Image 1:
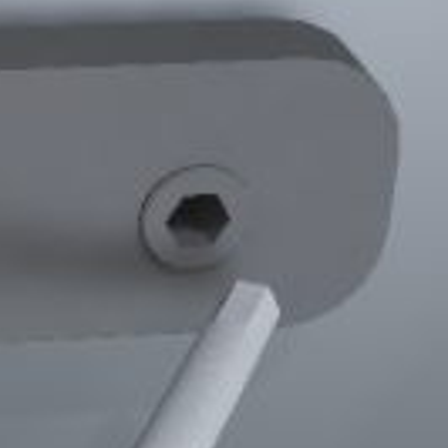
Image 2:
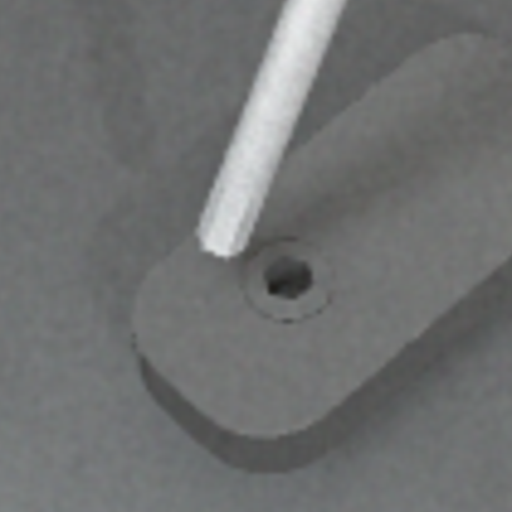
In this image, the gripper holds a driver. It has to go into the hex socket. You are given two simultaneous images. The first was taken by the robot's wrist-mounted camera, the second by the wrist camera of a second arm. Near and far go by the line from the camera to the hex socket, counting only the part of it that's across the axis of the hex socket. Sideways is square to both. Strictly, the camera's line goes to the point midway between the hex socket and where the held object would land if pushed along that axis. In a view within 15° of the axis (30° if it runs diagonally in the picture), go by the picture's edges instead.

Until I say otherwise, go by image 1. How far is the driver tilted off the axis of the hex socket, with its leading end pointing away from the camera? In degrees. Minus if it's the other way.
+16
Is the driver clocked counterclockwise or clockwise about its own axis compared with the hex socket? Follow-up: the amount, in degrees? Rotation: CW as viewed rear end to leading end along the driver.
0 degrees
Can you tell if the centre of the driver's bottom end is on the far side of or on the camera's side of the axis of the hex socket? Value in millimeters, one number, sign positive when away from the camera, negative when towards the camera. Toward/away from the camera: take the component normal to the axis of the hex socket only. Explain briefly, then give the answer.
Image 1: leading end at (251, 305), hex socket at (198, 220)
Image 2: leading end at (219, 243), hex socket at (288, 277)
Let g be the gap along the axis, d the offset away from image 1's camera, and s the offset to the right in image 1
s ≈ 0.5 mm
In image 1 it looks 10.6 mm out along the axis: 0.52 g + 0.86 d = 10.6
In image 2 it looks -8.7 mm across the axis (right is positive): -0.94 d - 0.34 s = -8.7
Solving: g = 5.4 mm, d = 9.1 mm
=> +9.1
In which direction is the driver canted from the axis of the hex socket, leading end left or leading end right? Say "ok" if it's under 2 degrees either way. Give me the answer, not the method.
right
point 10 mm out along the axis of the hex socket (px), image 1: (222, 264)
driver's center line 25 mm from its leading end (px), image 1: (189, 417)
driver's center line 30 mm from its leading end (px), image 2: (293, 56)
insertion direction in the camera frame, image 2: [0.00, 0.33, 0.94]
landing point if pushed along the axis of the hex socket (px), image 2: (221, 265)
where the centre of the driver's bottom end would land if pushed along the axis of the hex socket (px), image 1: (237, 280)
